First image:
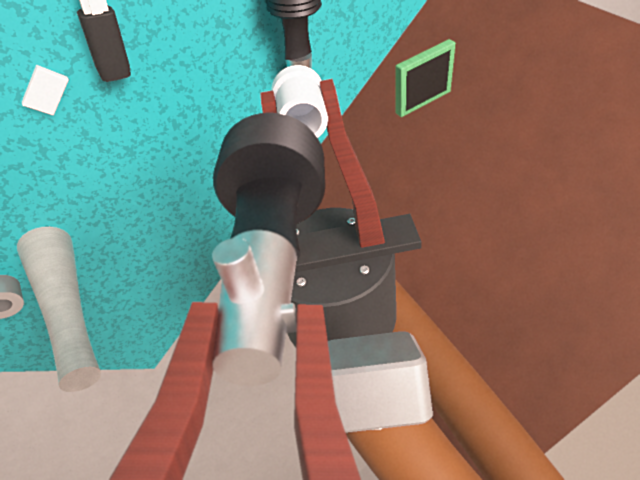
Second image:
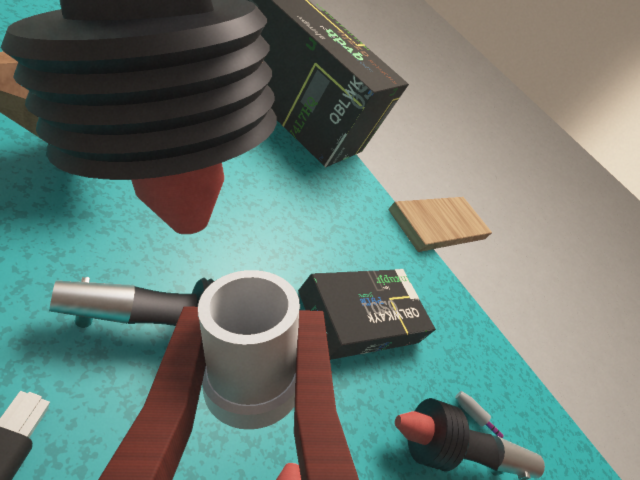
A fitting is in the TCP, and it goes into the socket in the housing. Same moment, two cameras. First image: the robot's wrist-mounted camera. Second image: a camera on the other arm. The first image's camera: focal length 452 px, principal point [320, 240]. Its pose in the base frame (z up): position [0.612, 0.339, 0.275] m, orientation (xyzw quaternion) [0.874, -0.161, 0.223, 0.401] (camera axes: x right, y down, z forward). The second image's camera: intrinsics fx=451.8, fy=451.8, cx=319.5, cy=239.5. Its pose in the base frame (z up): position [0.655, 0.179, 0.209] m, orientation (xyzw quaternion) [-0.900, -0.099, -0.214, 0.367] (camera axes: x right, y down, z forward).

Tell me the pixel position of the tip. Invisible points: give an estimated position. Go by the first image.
[275, 134]
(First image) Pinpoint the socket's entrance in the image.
[303, 120]
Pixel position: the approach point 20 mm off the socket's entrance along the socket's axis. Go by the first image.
[308, 148]
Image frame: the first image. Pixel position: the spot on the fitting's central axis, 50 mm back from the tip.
[265, 221]
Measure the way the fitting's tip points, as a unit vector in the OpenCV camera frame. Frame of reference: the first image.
[-0.01, -0.66, 0.75]
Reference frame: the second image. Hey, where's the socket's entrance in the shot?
[249, 304]
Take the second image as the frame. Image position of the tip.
[190, 224]
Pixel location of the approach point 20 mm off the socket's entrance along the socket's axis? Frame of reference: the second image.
[245, 220]
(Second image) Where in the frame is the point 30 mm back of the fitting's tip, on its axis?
[147, 48]
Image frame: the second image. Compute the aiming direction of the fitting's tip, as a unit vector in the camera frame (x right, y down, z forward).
[0.04, 0.81, 0.58]
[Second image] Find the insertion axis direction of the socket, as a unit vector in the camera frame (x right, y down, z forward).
[-0.07, 0.78, 0.62]
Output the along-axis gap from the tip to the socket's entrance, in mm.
14.8 mm
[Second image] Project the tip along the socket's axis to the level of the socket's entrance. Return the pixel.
[199, 283]
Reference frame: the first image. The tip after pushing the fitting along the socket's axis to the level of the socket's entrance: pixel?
[273, 114]
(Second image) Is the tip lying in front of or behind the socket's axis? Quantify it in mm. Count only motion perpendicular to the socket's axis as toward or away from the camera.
behind, 7.2 mm
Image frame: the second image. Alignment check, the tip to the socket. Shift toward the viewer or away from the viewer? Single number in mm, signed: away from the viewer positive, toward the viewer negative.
-7.2
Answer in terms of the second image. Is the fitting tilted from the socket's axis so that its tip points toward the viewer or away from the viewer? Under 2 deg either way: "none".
toward
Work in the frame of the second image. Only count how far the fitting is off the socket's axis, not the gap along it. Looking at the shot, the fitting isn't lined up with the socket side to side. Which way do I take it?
Right
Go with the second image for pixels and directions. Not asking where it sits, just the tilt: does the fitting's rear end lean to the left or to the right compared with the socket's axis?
left
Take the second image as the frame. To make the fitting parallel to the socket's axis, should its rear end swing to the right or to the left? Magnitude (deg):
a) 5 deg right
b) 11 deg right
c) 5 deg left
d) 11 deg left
a
